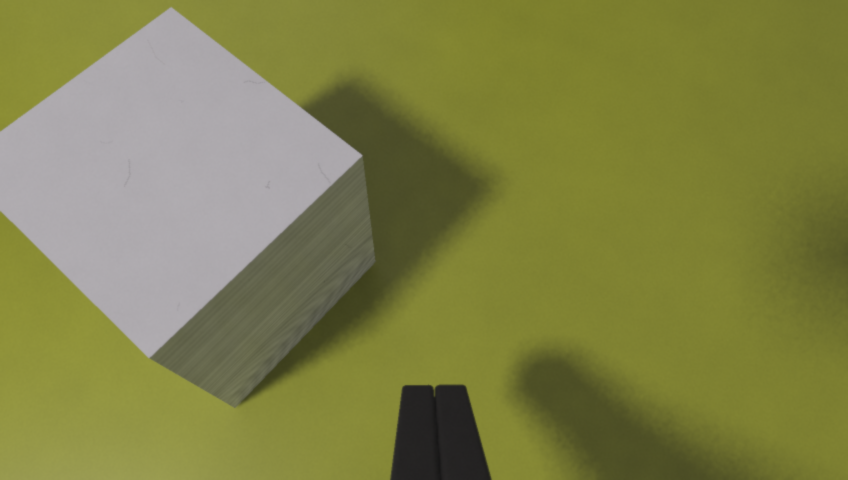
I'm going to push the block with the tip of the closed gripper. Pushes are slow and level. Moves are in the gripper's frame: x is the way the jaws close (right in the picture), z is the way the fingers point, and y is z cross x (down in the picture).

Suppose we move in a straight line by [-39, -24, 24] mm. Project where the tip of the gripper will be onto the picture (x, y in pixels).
[251, 251]

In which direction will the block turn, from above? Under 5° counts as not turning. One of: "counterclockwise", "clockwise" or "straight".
straight

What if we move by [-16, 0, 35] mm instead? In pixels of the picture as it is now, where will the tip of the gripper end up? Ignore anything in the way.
[363, 322]

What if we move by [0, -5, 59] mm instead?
[424, 262]

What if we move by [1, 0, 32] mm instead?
[430, 328]
